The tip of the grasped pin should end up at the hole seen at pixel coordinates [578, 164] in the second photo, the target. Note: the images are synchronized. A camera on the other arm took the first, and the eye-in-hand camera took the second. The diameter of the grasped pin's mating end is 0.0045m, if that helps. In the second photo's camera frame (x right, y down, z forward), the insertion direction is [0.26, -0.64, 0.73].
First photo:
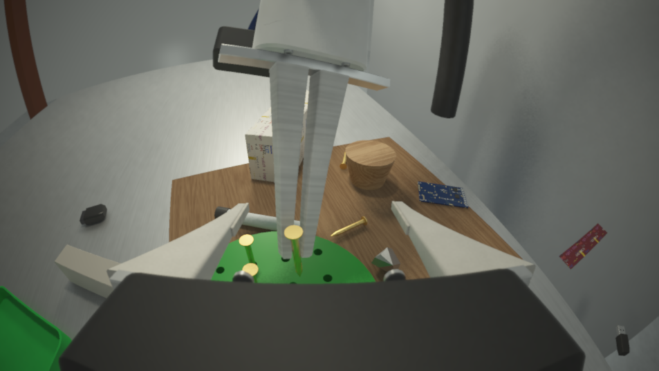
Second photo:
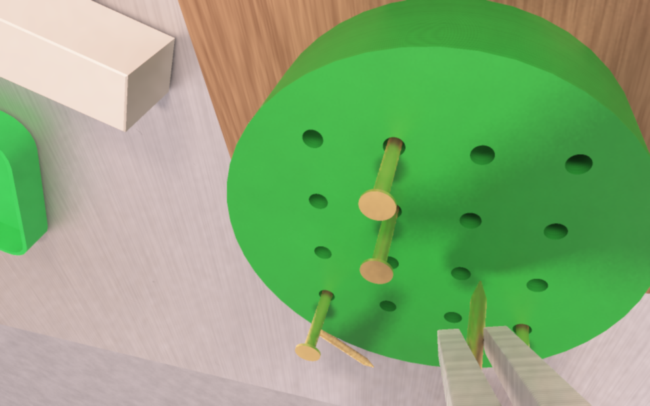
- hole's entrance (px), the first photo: (317, 252)
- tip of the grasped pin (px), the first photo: (299, 276)
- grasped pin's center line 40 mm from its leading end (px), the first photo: (294, 235)
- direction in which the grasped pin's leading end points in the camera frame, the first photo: [0.00, 0.79, 0.62]
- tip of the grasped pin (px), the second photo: (480, 281)
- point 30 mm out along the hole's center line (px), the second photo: (594, 238)
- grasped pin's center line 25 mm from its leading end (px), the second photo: (474, 351)
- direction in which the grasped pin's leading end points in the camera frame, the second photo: [0.30, -0.64, 0.71]
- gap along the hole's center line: 19.8 mm
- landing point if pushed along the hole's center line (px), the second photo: (481, 237)
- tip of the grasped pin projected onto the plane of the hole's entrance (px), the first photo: (301, 292)
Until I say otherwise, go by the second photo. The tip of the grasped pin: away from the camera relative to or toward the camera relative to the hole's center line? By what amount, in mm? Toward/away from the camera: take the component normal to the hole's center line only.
away, 26.4 mm
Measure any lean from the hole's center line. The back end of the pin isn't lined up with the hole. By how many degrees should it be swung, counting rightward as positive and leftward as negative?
+2°
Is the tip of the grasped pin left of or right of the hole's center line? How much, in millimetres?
left, 28.6 mm
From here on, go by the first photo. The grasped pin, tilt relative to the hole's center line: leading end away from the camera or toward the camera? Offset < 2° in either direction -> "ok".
ok
